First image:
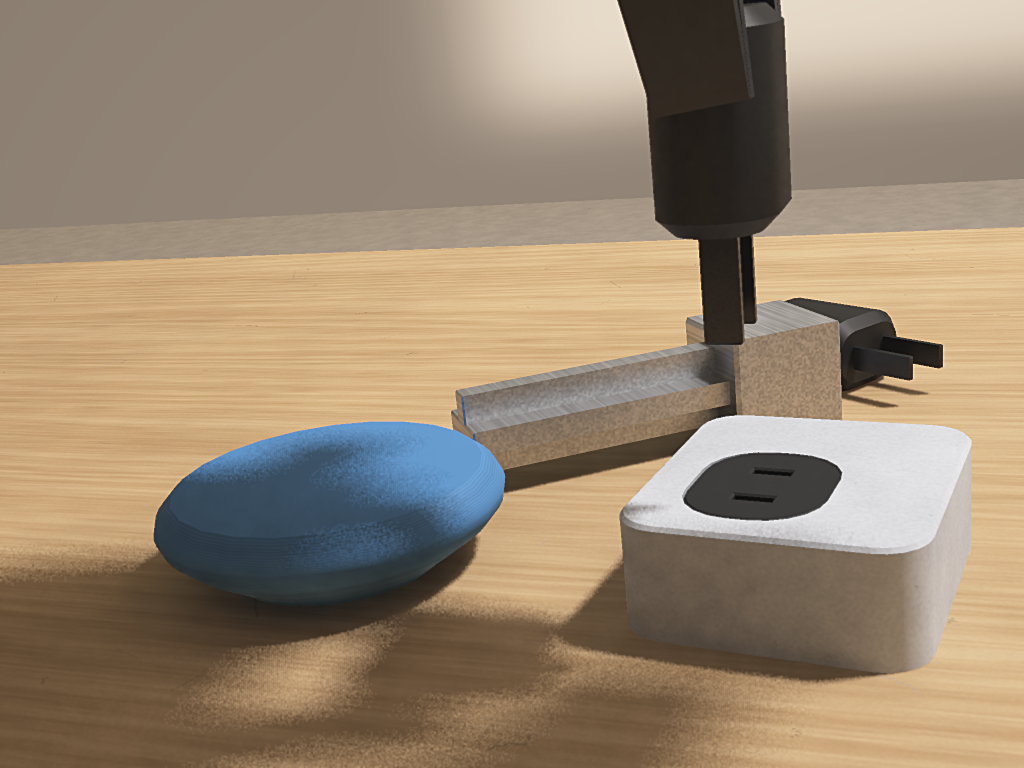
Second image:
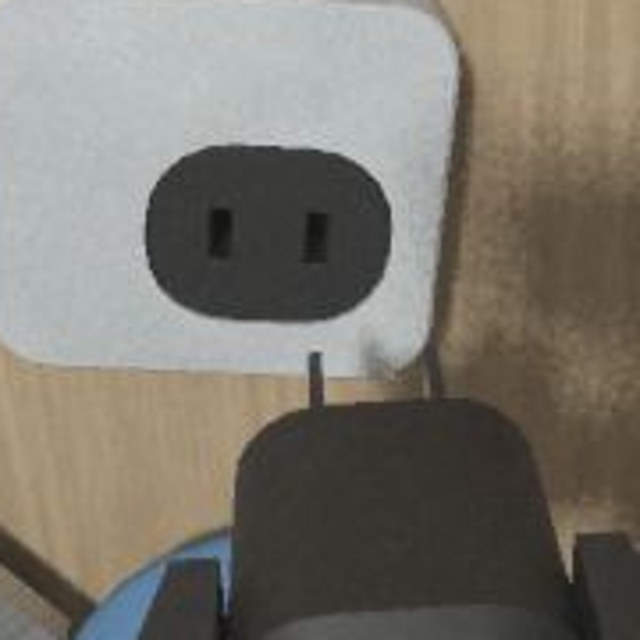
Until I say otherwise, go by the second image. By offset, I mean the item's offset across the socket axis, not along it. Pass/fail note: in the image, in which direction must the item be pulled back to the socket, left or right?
Left

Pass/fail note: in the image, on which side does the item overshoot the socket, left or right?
Right

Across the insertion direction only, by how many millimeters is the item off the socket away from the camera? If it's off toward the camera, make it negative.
+1 mm

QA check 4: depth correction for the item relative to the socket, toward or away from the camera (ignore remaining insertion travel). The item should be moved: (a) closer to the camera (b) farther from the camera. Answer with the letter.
a

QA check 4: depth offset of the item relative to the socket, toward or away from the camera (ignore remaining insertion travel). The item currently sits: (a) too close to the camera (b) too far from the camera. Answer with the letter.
b

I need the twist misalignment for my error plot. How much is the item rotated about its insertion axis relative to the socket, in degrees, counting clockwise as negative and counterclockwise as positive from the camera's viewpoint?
7.0°

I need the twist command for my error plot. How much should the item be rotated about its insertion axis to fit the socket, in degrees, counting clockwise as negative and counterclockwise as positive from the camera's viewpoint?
-7.0°
